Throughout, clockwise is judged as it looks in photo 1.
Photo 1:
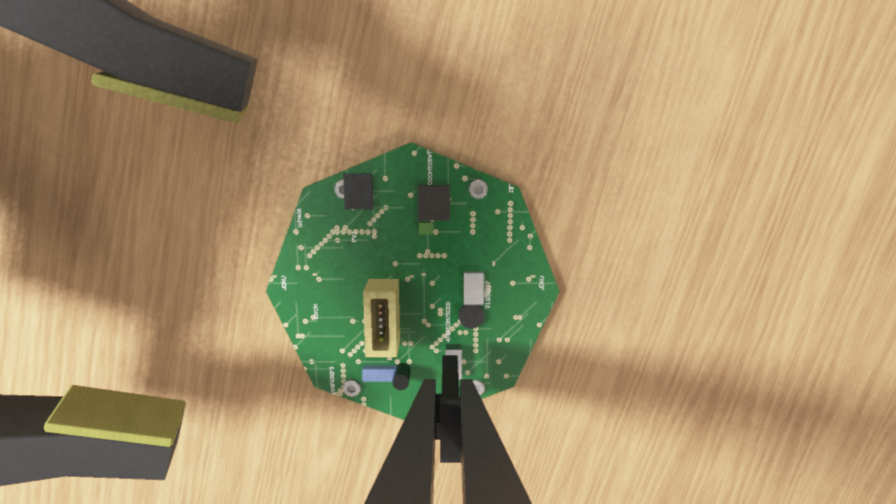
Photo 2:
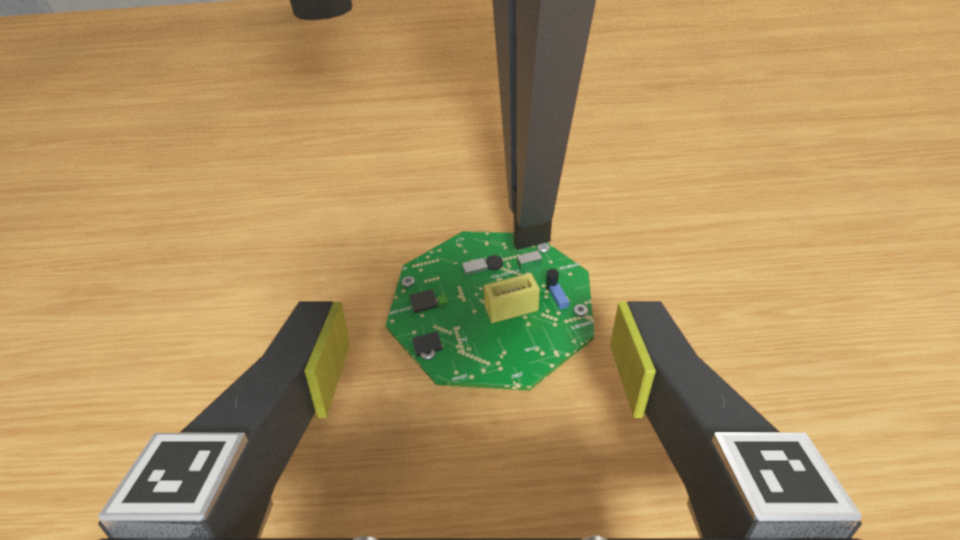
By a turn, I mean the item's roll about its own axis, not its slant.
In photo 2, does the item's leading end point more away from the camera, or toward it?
away
